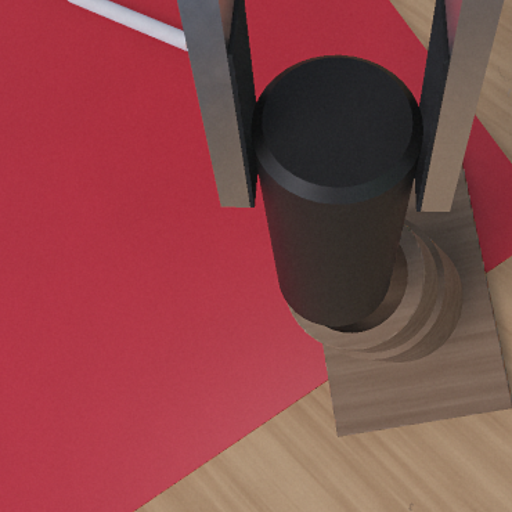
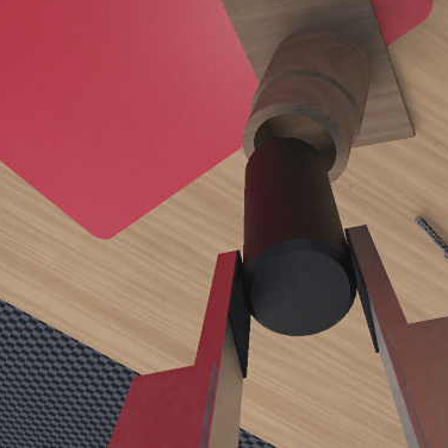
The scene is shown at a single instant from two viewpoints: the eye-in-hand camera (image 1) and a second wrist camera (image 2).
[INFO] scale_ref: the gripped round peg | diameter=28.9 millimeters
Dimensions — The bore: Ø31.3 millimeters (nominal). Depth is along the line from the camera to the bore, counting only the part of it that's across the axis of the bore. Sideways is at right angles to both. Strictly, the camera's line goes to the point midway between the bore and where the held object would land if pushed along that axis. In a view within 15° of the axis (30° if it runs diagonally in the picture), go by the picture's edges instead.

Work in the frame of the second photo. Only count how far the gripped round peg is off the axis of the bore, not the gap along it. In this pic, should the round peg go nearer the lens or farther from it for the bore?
Nearer

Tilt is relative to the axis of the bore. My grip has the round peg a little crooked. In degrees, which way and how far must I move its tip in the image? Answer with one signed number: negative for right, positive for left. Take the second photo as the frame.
-10°

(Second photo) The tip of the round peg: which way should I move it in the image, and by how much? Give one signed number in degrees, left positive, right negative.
-10°

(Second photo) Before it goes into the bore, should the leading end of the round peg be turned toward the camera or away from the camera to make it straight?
toward

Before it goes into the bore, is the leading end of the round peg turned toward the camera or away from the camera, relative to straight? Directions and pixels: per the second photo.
away

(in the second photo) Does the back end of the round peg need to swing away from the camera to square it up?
Yes
